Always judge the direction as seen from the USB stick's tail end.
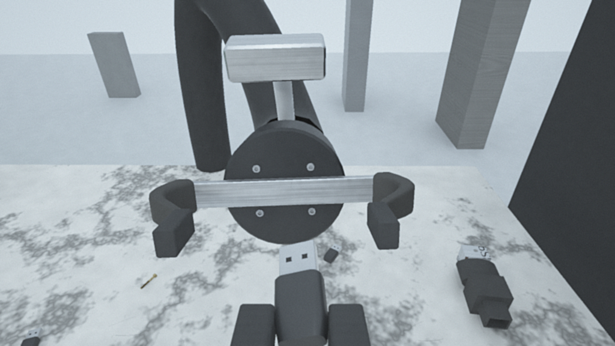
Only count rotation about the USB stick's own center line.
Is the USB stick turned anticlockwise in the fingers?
yes
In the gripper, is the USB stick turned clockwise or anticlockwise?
anticlockwise
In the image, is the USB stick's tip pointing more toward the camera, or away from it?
away
